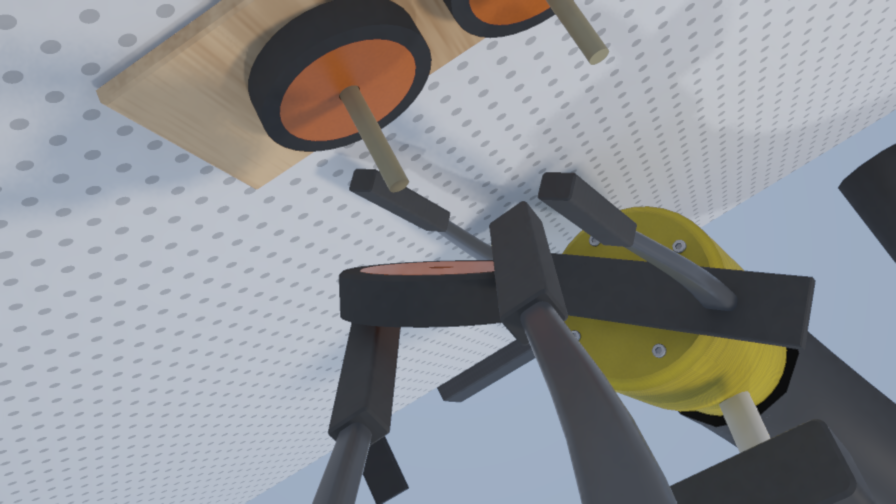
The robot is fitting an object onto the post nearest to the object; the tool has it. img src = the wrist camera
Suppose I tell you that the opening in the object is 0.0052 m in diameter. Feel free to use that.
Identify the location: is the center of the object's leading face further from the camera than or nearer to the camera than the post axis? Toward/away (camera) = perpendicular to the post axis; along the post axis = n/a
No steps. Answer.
nearer

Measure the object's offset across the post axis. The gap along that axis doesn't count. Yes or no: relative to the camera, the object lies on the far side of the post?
No

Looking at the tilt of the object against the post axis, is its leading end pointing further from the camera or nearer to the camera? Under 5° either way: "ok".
nearer

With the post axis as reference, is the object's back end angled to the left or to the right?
left

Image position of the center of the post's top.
(399, 185)

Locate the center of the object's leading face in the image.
(441, 267)

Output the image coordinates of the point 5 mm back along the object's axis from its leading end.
(441, 291)

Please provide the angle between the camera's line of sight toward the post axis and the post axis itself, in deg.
63.7°

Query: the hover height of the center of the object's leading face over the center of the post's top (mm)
21 mm

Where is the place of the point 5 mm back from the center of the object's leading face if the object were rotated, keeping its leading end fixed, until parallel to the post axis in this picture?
(452, 287)

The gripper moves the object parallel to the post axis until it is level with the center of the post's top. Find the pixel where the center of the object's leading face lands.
(396, 184)

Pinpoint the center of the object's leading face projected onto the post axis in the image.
(444, 268)
